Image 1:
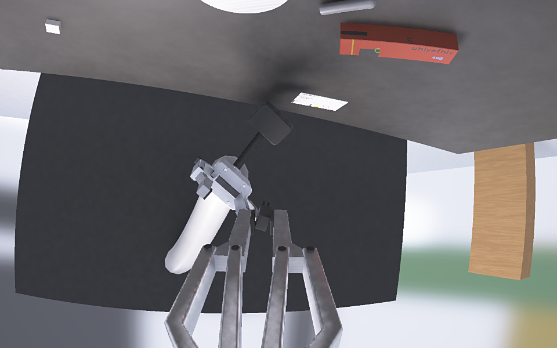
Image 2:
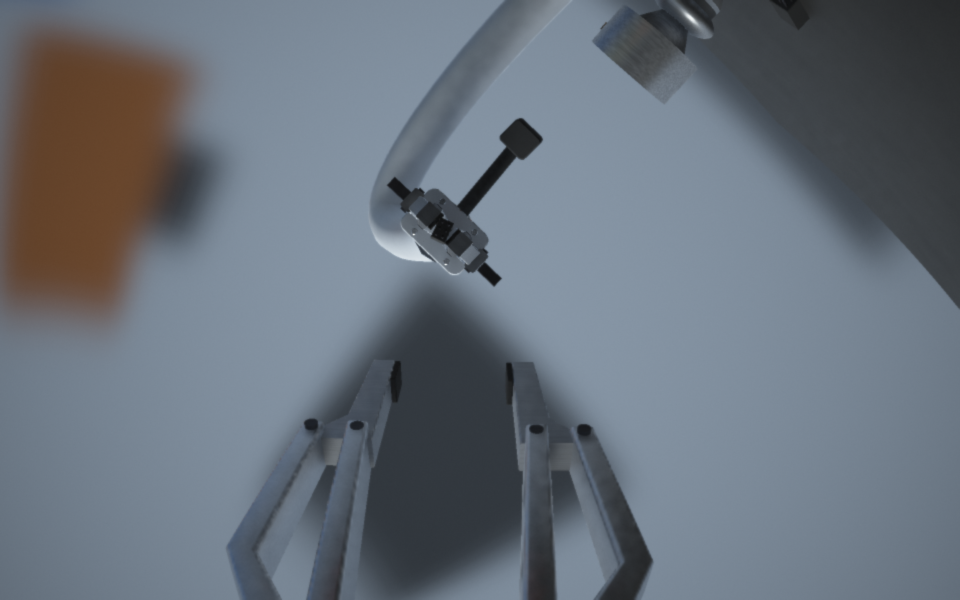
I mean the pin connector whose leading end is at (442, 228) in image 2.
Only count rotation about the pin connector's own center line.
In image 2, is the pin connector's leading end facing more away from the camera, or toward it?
Toward
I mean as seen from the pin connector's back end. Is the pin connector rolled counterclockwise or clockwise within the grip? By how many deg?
Clockwise, 17.2°
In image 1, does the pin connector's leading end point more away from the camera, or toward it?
Away
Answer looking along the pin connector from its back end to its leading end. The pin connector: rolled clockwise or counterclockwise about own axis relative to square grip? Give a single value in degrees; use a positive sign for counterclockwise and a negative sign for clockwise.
-17.2
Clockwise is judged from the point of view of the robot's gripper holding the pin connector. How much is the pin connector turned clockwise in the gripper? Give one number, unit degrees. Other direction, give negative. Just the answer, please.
17.2
